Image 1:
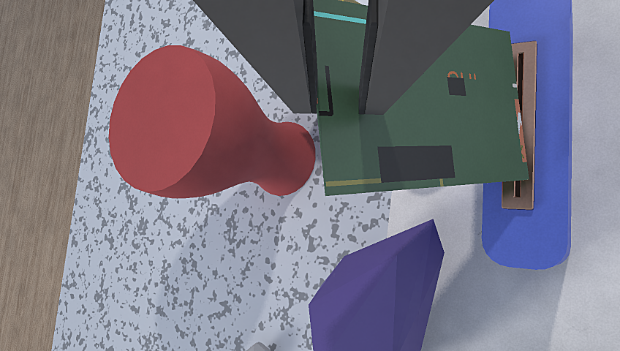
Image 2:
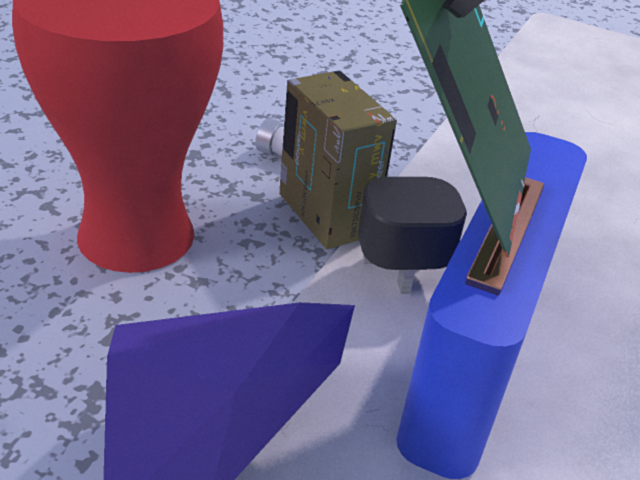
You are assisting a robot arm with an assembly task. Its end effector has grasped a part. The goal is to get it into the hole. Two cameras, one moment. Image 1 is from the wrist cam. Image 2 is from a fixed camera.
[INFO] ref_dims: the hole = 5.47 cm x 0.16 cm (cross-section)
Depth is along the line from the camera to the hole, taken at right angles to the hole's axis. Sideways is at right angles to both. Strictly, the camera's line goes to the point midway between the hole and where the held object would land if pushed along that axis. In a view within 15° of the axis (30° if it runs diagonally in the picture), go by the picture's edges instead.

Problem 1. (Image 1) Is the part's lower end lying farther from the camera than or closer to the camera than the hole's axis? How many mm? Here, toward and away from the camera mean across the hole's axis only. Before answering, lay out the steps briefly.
Image 1: tip at [518, 105], hole at [519, 123]
Image 2: tip at [519, 200], hole at [509, 225]
Let g be the gap along the axis, d the offset away from image 1's camera, and s the offset to the right in image 1
s ≈ 2.3 mm
In image 1 it looks 6.1 mm out along the axis: 0.27 g + 0.96 d - 0.02 s = 6.1
In image 2 it looks 8.9 mm out along the axis: 0.82 g + 0.55 d + 0.17 s = 8.9
Solving: g = 7.5 mm, d = 4.3 mm
=> 4.3 mm farther
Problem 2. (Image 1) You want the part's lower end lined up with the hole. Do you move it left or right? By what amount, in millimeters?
2.3 mm left
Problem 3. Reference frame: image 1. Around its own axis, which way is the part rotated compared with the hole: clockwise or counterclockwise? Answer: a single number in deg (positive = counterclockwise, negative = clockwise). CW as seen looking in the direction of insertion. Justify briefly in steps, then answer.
Across its tip, its midline runs from [509, 35] to [527, 175]
Matched to the hole, that would run from [515, 33] to [521, 176]
So it's rolled about 5° counterclockwise
=> 5
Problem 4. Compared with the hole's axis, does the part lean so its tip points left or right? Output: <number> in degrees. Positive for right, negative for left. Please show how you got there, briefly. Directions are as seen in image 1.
Tip at [518, 105]
50 mm back along its center line: [416, 99]
If it were straight, that would be at [497, 52]
The difference has a component of 94.7 px left
At about 3.72 px/mm, that's 94.7 / 3.72 = 25.5 mm
Its back end leans asin(25.5 / 50) = 31° that way, so its tip points right
=> 31
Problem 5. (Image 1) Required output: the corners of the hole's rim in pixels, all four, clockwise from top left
[518, 55], [523, 54], [519, 194], [514, 194]
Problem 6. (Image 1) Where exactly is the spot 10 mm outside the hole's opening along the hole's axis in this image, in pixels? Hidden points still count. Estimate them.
[515, 116]
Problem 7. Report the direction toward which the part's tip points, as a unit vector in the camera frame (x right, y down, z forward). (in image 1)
[0.85, -0.04, 0.52]
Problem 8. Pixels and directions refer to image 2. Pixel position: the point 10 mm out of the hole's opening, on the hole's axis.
[516, 200]
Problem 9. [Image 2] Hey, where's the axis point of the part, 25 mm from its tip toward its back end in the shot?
[496, 138]
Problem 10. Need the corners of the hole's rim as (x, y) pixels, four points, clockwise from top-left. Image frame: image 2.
[524, 184], [529, 186], [490, 273], [485, 271]
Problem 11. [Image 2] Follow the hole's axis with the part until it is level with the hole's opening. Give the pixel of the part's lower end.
[514, 218]
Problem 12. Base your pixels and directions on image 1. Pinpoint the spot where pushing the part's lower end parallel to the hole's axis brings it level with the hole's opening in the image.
[520, 110]
